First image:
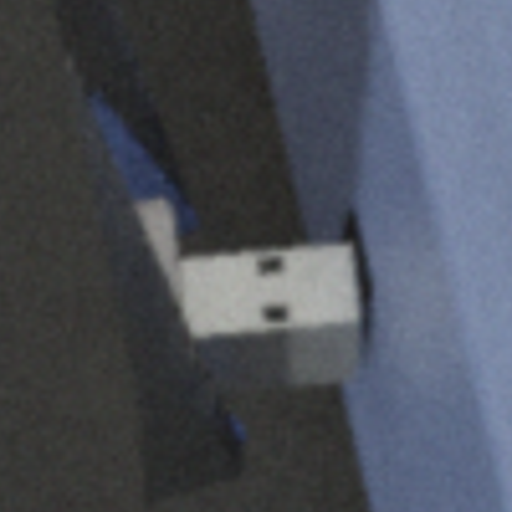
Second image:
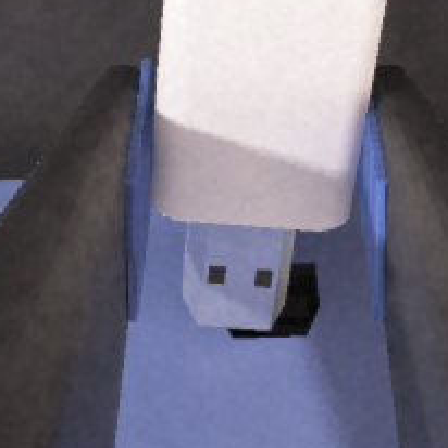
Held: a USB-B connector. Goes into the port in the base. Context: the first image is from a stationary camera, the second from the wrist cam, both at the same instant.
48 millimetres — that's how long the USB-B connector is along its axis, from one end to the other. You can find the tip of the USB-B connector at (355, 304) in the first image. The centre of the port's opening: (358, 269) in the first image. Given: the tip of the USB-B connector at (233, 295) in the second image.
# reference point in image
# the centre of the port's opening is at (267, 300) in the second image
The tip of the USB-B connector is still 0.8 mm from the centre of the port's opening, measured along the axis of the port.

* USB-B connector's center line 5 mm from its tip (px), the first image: (282, 311)
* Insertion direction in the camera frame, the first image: [0.99, -0.17, 0.04]
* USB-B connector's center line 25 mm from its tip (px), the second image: (266, 43)
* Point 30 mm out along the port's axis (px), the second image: (267, 9)
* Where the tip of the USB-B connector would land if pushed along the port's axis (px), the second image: (233, 302)
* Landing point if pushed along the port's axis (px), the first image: (366, 302)

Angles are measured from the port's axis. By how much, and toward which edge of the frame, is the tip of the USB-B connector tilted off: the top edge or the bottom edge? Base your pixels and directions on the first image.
4° toward the bottom edge

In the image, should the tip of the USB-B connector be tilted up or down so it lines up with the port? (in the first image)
up

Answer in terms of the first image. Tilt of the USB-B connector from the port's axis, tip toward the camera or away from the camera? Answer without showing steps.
Toward

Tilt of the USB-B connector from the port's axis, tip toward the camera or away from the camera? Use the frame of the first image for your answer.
Toward

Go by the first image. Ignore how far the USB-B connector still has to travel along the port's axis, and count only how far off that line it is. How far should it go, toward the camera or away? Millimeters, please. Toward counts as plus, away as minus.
-1.3 mm

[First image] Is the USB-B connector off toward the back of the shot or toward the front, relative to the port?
Toward the front

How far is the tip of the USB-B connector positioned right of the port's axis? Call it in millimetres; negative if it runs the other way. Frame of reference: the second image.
-2.7

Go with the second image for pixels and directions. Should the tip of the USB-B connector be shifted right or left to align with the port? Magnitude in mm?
Right, 2.7 mm
